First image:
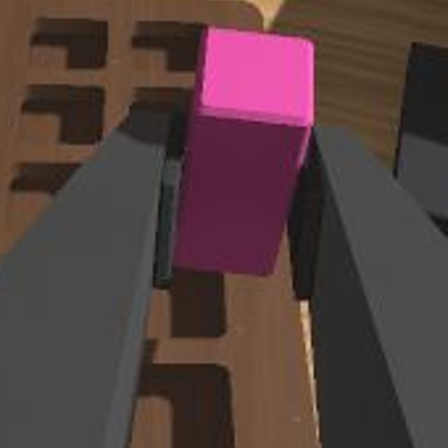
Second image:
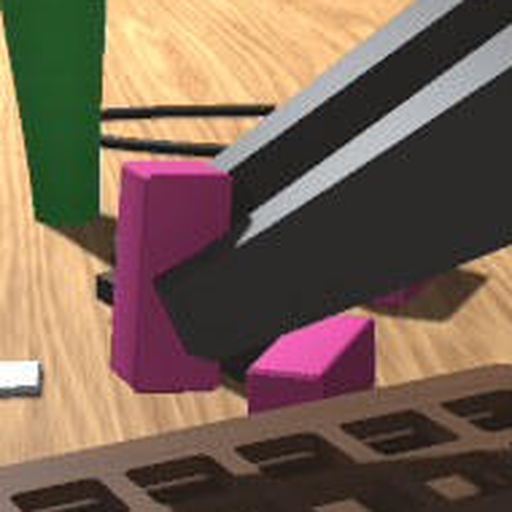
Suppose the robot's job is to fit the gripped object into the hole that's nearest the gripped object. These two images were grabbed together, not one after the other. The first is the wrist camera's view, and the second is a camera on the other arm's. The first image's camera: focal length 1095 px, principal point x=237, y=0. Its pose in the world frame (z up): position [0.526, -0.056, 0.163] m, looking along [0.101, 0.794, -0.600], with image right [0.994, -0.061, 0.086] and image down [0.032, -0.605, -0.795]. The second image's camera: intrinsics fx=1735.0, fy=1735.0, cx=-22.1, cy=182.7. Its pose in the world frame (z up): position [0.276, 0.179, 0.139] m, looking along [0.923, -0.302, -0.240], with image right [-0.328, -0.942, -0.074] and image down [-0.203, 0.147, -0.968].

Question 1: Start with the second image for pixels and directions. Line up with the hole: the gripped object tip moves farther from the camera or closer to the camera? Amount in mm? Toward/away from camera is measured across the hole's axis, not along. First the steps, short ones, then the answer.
The second image: tip at x=162, y=381, hole at x=184, y=478
The first image: tip at x=224, y=232, hole at x=174, y=295
Let g be the gap along the axis, d the offset away from the second image's camera, and s the offset to the right in the second image
s ≈ -2.9 mm
In the second image it looks 17.2 mm out along the axis: 0.91 g + 0.4 d = 17.2
In the first image it looks 7.1 mm across the axis (right is positive): 0.94 d - 0.33 s = 7.1
Solving: g = 16.0 mm, d = 6.5 mm
So: Closer, 6.5 mm

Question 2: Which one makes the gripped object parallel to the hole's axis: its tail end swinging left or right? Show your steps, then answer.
Tip at x=162, y=381
30 mm back along its center line: x=173, y=216
If it were straight, that would be at x=154, y=219
The difference has a component of 18.9 px right
At about 5.76 px/mm, that's 18.9 / 5.76 = 3.3 mm
Its tail end leans asin(3.3 / 30) = 6° that way, so its tip points left
So: Left

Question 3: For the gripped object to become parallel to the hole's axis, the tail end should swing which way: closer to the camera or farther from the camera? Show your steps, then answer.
If it were straight, the gripped object would be seen about 69° from end-on
It's seen about 74° from end-on
Its tail end leans 74 - 69 = 5° farther from the camera, so its tip points closer to the camera
So: Closer

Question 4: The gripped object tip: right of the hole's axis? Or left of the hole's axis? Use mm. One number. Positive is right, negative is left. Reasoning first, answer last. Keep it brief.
Tip at x=162, y=381, hole at x=184, y=478
Gap along the axis ≈ 16.0 mm
Pushed straight in, it lands at x=167, y=464
Its miss has a component of 16.5 px left
Scale that way ≈ 5.64 px/mm
Offset = 16.5 / 5.64 = 2.9 mm
So: -2.9

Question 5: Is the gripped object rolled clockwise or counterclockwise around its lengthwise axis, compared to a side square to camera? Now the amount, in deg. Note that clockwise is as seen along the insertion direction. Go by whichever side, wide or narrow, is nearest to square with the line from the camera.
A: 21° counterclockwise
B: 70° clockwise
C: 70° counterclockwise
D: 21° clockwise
A
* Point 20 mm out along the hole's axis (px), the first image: x=181, y=214
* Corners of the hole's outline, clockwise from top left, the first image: x=125, y=254, x=222, y=255, x=228, y=338, x=122, y=338
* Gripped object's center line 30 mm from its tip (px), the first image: x=248, y=112
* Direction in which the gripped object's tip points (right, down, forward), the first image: [-0.12, 0.71, 0.70]
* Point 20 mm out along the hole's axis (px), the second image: x=179, y=372
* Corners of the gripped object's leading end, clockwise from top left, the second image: x=113, y=371, x=186, y=369, x=214, y=391, x=138, y=394
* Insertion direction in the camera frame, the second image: [0.07, 0.97, 0.24]
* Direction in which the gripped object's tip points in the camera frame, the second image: [-0.04, 0.98, 0.17]
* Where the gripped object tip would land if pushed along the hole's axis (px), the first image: x=217, y=295
